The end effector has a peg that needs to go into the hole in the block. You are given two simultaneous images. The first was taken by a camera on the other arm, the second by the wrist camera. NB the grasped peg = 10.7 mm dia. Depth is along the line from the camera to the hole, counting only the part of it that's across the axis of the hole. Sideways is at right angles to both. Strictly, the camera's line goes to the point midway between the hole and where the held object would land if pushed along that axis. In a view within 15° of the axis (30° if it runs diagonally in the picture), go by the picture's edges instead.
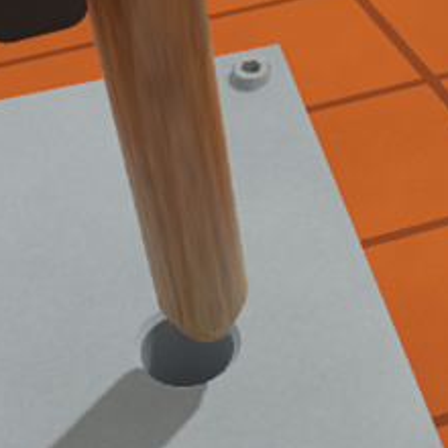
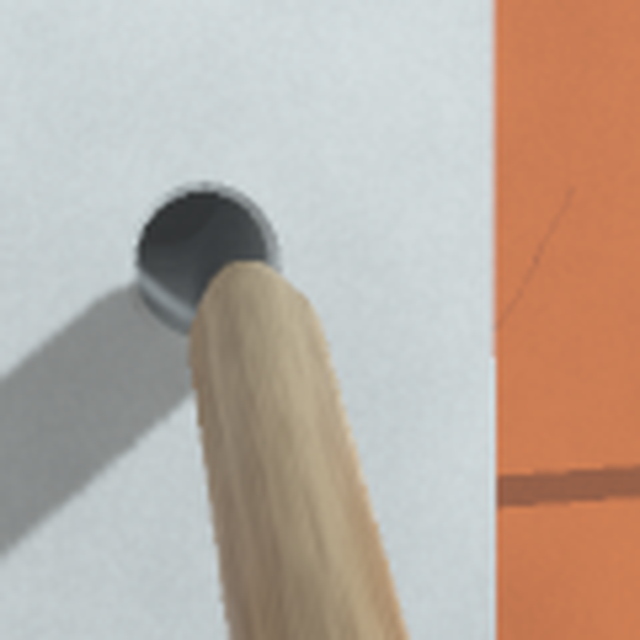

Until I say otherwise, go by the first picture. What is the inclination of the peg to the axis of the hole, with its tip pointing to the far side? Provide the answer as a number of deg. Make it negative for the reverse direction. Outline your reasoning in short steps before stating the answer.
If it were straight, the peg would be seen about 40° from end-on
It's seen about 29° from end-on
Its rear end leans 40 - 29 = 11° to the near side, so its tip points to the far side
Final answer: 11
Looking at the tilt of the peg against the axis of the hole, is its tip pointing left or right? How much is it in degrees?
2° right
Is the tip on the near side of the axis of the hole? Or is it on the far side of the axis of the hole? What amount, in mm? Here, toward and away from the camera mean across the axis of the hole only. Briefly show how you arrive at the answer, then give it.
The first picture: tip at [207, 317], hole at [186, 345]
The second picture: tip at [247, 301], hole at [203, 266]
Let g be the gap along the axis, d the offset away from the first picture's camera, and s the offset to the right in the first picture
s ≈ 2.9 mm
In the first picture it looks 3.0 mm out along the axis: 0.63 g + 0.78 d - 0.01 s = 3.0
In the second picture it looks 3.9 mm out along the axis: 0.32 g - 0.76 d + 0.57 s = 3.9
Solving: g = 5.6 mm, d = -0.6 mm
Final answer: 0.6 mm to the near side
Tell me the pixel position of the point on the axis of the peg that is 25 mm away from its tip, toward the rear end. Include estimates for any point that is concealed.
[186, 206]
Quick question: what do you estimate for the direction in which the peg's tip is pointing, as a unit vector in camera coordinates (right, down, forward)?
[-0.01, 0.55, 0.84]
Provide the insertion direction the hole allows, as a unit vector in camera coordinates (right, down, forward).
[-0.01, 0.70, 0.72]
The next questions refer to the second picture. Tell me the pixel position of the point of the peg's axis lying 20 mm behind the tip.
[278, 450]
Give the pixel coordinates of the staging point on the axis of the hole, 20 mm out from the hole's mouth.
[245, 353]
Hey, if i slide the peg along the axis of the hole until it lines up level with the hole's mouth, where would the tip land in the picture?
[235, 280]
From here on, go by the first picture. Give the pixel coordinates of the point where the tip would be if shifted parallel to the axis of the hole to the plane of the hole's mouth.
[210, 345]
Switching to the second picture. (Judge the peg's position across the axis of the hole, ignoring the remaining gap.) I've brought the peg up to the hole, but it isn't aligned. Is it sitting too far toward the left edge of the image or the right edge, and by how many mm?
The right edge, 1.9 mm
